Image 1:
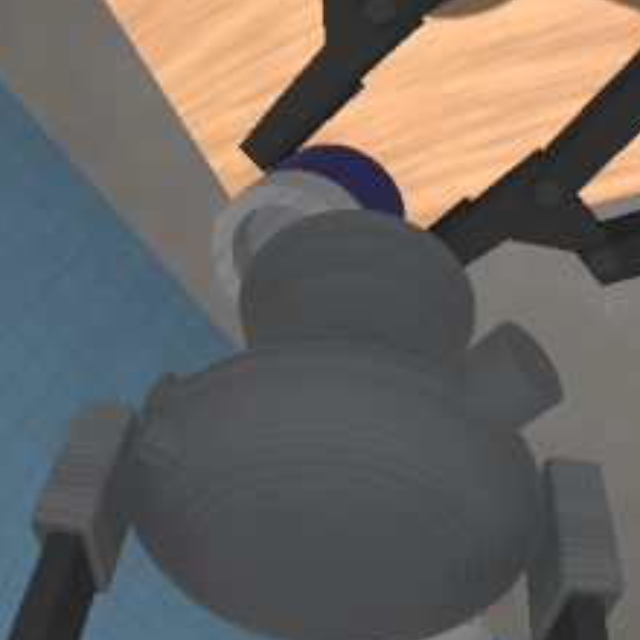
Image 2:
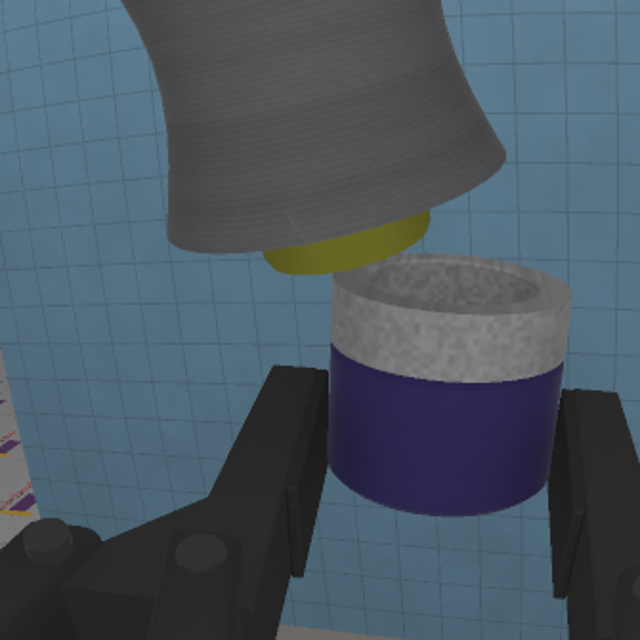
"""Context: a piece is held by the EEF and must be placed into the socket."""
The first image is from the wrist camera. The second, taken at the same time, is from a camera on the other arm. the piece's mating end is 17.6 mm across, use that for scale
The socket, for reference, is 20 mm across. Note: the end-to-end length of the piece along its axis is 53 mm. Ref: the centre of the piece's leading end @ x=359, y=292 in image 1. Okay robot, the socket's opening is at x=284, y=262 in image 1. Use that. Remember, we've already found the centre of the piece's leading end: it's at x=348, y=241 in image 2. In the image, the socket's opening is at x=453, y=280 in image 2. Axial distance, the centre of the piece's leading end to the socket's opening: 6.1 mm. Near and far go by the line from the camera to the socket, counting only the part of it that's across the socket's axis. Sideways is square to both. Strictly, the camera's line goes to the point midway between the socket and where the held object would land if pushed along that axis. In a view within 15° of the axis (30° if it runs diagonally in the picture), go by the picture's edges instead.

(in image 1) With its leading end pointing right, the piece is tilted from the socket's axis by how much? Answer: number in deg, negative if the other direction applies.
-15
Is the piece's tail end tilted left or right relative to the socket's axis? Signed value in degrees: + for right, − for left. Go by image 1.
15
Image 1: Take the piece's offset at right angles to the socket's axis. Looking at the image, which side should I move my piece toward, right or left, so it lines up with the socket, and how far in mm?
Left, 12 mm
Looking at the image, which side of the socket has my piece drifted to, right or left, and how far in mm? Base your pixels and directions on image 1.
Right, 12 mm
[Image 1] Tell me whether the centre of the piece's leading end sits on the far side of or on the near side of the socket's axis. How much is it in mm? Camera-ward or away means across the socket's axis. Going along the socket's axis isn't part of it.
Near side, 10 mm
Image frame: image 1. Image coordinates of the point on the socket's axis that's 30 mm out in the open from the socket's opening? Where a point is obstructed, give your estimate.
x=191, y=357
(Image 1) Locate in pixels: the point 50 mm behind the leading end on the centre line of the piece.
x=327, y=556
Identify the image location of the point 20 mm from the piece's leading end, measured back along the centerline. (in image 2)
x=301, y=54
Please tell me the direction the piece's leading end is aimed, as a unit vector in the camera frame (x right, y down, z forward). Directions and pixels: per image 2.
[0.19, 0.82, 0.54]
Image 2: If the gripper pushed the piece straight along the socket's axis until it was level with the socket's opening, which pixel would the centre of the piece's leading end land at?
x=346, y=297
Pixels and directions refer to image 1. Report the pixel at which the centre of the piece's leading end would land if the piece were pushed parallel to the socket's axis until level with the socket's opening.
x=372, y=275
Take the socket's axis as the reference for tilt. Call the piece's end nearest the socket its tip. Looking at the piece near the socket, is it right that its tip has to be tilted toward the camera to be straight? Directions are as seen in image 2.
Yes
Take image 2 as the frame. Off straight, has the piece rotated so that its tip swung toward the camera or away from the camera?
Away from the camera
